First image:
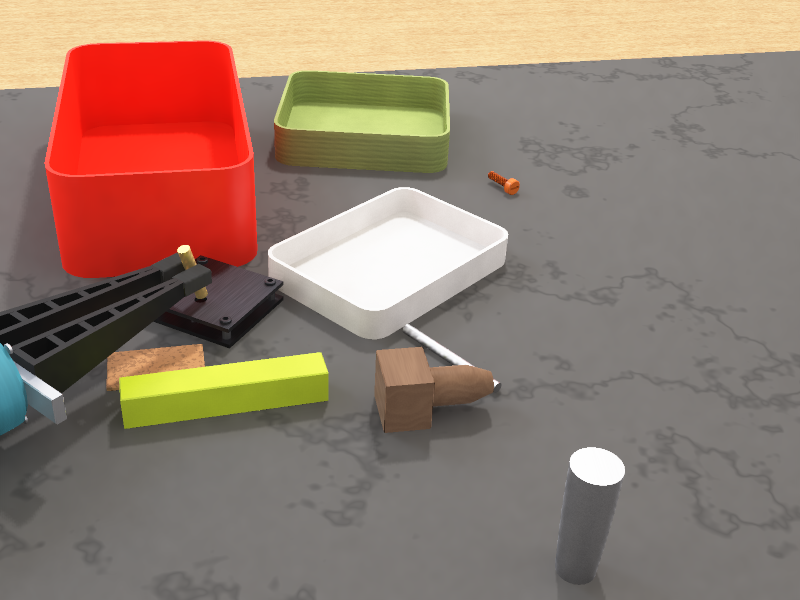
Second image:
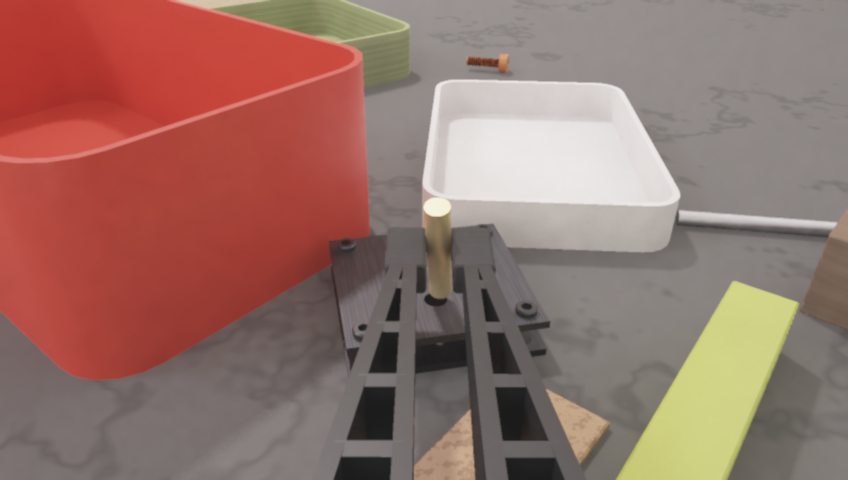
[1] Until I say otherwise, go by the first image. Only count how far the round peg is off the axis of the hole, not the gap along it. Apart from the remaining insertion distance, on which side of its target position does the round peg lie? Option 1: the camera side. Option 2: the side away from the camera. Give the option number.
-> 1

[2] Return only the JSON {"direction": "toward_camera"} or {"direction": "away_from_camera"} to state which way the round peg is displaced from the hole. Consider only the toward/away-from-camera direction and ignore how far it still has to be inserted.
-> {"direction": "toward_camera"}

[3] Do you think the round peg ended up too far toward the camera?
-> Yes

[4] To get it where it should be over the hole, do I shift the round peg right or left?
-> left

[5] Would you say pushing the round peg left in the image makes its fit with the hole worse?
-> No

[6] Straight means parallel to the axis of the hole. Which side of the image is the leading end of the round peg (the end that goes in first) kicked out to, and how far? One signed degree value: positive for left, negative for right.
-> -13°

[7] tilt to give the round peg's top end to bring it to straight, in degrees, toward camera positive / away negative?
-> -7°

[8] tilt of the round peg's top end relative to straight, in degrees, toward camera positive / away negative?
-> +7°
